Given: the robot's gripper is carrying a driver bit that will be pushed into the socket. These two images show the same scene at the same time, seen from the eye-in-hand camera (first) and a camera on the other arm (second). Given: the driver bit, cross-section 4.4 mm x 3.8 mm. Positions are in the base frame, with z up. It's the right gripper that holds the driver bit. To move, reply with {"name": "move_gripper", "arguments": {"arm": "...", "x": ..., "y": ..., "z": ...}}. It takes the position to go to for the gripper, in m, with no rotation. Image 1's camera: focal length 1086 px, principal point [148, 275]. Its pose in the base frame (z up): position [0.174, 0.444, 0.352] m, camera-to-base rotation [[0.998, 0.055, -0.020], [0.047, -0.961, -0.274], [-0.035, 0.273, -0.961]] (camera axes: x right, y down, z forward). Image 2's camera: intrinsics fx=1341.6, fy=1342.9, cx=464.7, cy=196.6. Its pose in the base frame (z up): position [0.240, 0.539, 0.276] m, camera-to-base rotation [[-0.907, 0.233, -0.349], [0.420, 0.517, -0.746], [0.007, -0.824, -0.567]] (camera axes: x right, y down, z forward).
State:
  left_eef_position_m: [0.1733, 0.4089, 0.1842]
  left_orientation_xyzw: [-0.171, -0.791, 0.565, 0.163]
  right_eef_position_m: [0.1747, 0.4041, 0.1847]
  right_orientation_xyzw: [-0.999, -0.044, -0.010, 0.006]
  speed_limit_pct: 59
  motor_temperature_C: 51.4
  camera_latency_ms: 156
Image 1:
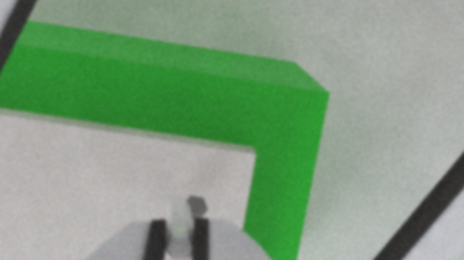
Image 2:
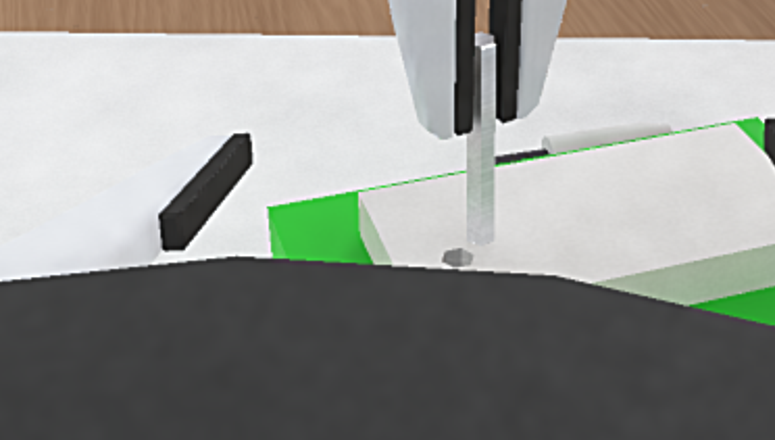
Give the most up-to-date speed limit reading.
59%

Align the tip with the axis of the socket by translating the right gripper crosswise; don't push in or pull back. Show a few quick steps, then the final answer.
Now at [0.1747, 0.4041, 0.1847]
Move by [0.0032, -0.0007, 0.0000]
x: 0.1747 + 0.0032 = 0.1779
y: 0.4041 - 0.0007 = 0.4034
z: 0.1847 + 0.0000 = 0.1847
So: {"name": "move_gripper", "arguments": {"arm": "right", "x": 0.1779, "y": 0.4034, "z": 0.1847}}
